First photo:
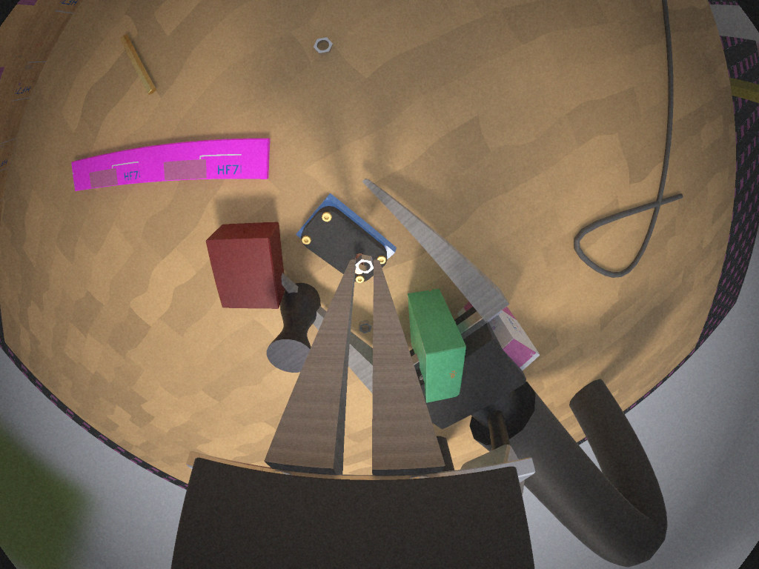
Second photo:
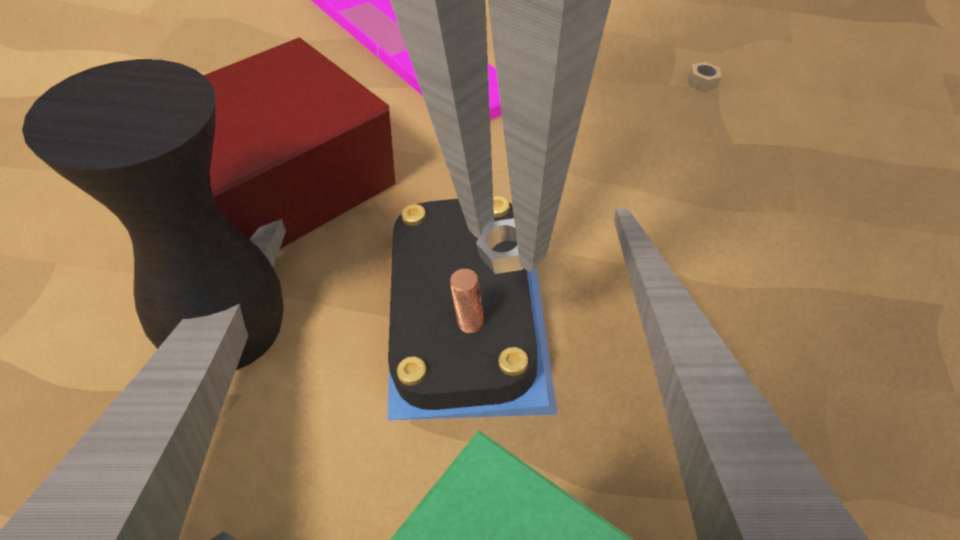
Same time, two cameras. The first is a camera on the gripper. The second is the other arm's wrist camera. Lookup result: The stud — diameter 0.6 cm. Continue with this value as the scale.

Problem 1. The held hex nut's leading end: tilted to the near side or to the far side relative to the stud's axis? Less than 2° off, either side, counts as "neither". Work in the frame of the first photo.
near side
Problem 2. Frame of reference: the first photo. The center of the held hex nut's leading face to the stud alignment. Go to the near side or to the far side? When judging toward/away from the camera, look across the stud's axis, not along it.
far side
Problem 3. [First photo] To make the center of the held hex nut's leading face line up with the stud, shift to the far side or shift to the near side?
far side
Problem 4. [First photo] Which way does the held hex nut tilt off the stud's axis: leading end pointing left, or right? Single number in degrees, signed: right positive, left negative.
1
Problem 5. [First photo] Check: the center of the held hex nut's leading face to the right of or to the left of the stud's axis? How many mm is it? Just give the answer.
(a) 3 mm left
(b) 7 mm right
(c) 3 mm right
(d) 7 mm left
c
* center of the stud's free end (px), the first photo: [358, 270]
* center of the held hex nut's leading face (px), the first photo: [365, 261]
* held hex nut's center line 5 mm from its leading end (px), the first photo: [364, 266]
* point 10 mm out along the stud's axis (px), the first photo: [358, 280]
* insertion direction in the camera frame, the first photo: [-0.01, -0.62, 0.79]
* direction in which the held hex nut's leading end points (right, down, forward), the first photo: [0.02, -0.69, 0.73]
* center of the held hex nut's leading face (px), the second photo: [506, 253]
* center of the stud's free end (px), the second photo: [463, 279]
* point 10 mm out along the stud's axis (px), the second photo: [458, 247]
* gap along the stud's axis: 3 mm
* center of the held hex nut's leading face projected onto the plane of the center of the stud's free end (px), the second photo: [507, 262]
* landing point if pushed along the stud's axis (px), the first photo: [365, 258]
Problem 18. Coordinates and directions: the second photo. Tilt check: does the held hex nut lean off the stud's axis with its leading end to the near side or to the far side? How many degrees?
far side, 3°
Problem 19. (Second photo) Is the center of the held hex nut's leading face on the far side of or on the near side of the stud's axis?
far side
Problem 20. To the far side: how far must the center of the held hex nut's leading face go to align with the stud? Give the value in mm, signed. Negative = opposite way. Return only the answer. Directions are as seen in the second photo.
-3
